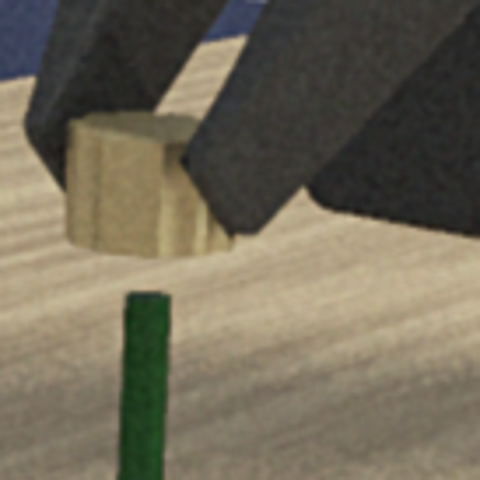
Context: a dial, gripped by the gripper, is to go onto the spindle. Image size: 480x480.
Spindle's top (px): [148, 295]
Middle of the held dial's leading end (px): [150, 240]
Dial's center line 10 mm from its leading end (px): [154, 162]
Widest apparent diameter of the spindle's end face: 48 px
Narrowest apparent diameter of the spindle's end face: 11 px
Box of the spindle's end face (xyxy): [124, 290, 172, 301]
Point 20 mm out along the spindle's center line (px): [155, 140]
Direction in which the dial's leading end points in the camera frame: [-0.05, 0.98, 0.17]
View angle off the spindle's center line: 77°
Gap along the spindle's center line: 7.2 mm
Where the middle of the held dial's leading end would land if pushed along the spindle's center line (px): [148, 295]
